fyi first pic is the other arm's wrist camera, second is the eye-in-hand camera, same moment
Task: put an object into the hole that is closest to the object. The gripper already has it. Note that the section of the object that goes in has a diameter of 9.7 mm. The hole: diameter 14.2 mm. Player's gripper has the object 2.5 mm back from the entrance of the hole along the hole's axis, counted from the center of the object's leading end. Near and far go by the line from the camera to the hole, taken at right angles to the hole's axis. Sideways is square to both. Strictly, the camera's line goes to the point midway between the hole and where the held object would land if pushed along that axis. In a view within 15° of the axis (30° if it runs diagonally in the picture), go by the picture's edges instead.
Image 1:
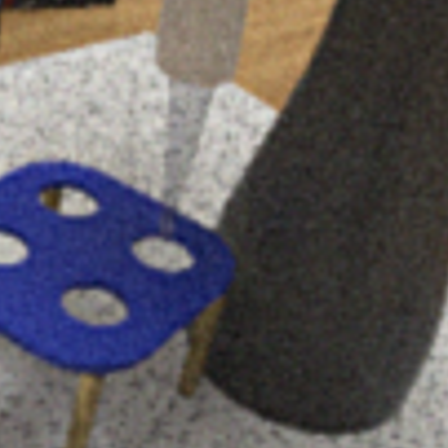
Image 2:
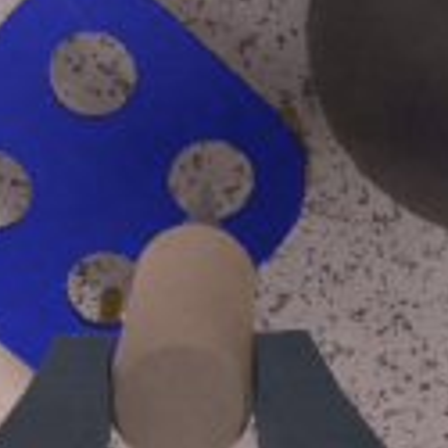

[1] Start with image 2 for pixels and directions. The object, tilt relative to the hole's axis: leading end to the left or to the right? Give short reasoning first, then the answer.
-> Leading end at [206, 188]
50 mm back along its center line: [192, 298]
If it were straight, that would be at [208, 300]
The difference has a component of 15.7 px to the left
At about 7.61 px/mm, that's 15.7 / 7.61 = 2.1 mm
Its tail end leans asin(2.1 / 50) = 2° that way, so its leading end points to the right
Answer: right
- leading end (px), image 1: [163, 242]
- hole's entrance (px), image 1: [164, 250]
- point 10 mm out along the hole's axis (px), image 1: [173, 213]
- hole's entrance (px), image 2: [211, 182]
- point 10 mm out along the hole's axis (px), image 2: [211, 200]
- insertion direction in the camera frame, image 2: [0.02, -0.40, 0.92]
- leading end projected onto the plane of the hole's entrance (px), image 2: [206, 184]
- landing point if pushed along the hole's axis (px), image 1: [161, 250]
